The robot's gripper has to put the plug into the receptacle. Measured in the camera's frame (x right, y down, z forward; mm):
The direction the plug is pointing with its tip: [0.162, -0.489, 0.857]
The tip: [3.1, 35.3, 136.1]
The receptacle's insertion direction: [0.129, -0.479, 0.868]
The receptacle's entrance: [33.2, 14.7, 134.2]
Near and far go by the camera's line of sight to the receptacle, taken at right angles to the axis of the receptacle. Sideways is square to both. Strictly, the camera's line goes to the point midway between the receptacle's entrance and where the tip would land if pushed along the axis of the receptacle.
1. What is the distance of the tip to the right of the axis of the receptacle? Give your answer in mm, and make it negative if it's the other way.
-29.6

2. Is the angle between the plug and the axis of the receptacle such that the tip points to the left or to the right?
Right

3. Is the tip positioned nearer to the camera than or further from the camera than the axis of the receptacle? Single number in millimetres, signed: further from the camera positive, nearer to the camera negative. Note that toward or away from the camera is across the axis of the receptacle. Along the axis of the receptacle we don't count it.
17.6

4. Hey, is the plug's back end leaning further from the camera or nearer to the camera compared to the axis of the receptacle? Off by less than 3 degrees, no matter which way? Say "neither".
neither
